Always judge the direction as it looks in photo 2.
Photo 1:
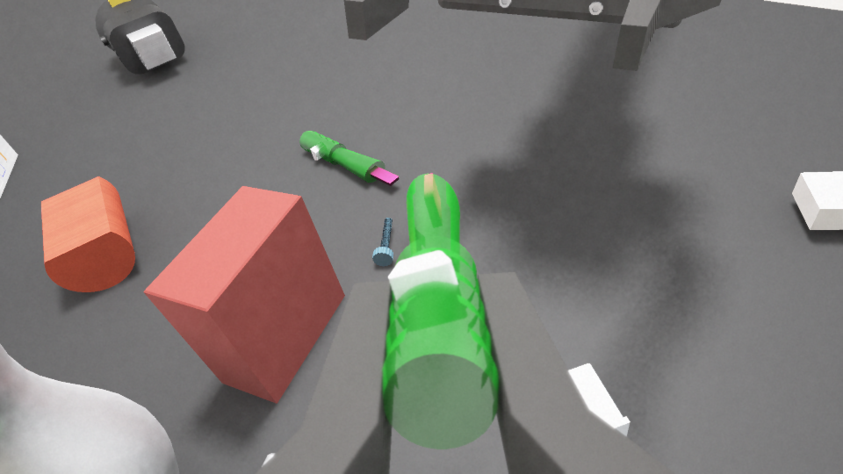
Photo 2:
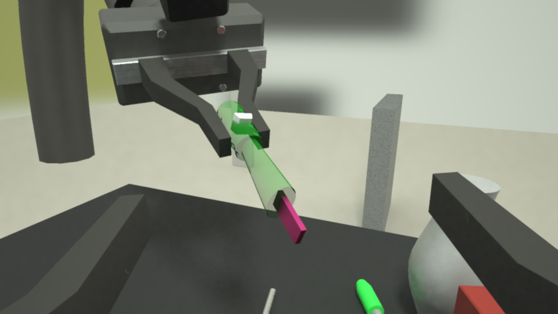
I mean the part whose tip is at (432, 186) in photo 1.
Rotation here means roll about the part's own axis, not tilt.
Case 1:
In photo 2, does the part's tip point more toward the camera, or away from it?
Toward
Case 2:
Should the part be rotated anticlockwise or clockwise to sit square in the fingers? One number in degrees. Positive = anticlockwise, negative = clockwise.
12.4
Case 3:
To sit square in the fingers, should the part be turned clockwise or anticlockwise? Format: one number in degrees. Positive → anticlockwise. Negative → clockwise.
12.4
